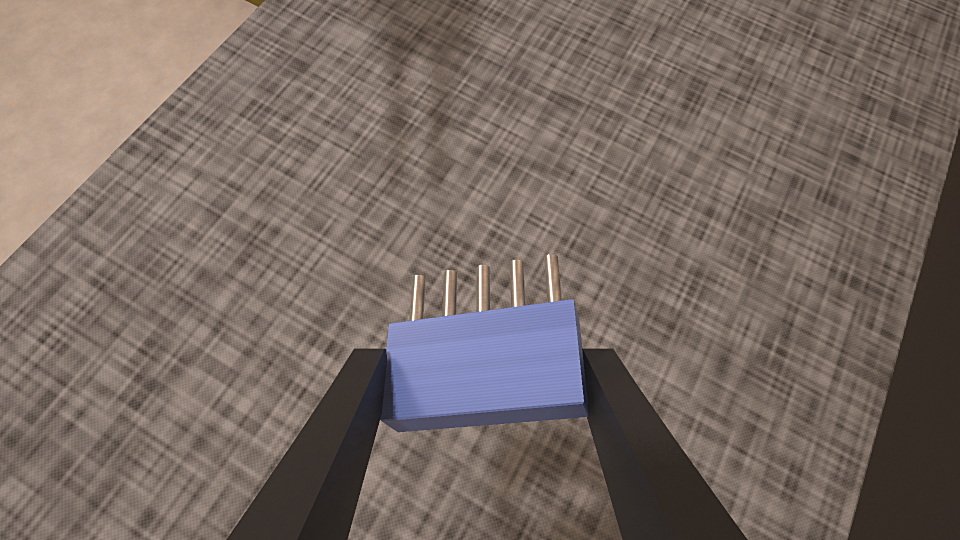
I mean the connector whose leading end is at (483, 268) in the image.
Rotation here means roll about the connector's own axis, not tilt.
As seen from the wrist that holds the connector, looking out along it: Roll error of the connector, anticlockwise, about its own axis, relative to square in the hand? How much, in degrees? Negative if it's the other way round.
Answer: 16
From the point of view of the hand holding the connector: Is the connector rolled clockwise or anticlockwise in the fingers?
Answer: anticlockwise
